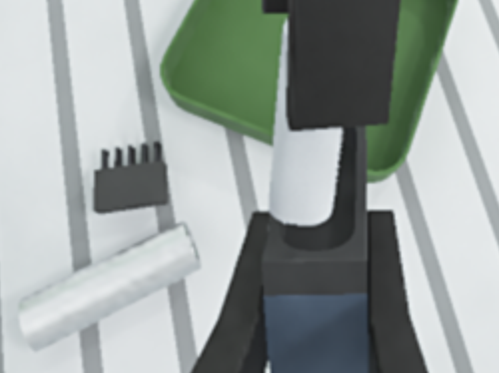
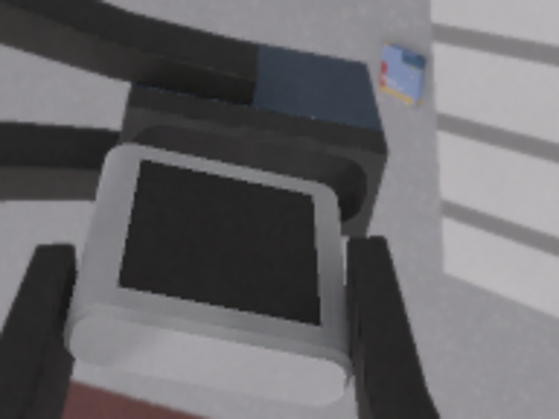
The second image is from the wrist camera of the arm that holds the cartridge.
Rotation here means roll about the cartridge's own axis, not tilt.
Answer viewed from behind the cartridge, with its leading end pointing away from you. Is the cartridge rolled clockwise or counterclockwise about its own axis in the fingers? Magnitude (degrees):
Clockwise, 16 degrees
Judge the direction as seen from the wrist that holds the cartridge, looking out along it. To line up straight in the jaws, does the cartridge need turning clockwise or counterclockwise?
Counterclockwise
